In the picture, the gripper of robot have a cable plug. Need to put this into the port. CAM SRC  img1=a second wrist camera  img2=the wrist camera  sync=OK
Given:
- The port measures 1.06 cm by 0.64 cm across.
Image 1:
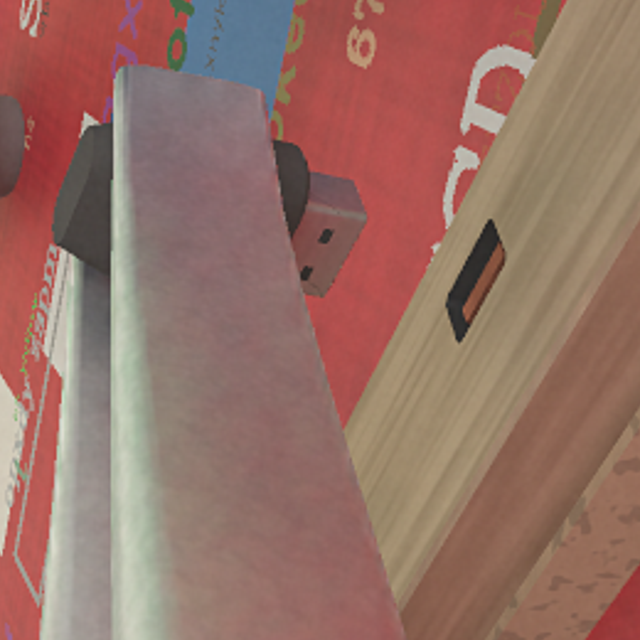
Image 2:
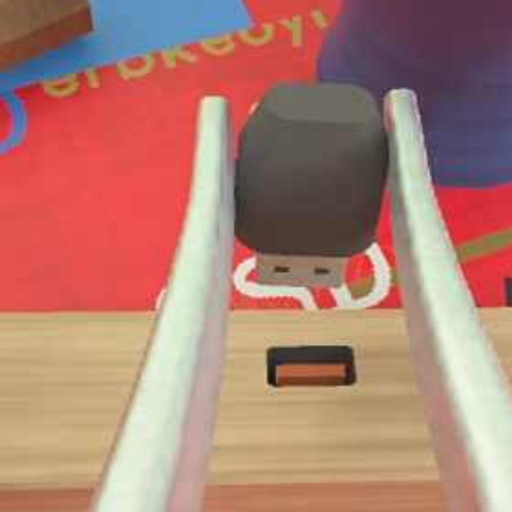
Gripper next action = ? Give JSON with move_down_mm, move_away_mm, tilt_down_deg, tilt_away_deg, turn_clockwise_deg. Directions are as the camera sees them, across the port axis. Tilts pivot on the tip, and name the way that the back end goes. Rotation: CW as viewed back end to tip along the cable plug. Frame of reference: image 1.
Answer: {"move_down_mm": 0.9, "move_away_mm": -4.3, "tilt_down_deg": -2, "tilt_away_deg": 7, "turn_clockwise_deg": -1}
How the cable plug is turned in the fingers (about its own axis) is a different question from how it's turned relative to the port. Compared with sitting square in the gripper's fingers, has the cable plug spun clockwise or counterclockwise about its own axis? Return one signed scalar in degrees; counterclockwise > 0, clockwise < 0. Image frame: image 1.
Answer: -1
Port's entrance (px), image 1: (474, 281)
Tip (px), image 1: (339, 239)
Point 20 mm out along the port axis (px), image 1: (267, 232)
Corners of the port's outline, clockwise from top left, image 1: (490, 214), (508, 258), (458, 347), (444, 301)
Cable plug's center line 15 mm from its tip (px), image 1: (188, 208)
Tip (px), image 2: (299, 268)
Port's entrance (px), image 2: (311, 365)
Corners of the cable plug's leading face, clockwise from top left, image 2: (255, 246), (341, 250), (343, 290), (254, 286)
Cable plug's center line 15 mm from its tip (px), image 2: (310, 176)
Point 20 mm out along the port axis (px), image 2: (318, 238)
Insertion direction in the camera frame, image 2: [-0.05, 0.84, 0.54]
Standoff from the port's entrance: 11.9 mm
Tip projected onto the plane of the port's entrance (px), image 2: (295, 341)
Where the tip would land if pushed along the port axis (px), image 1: (457, 267)
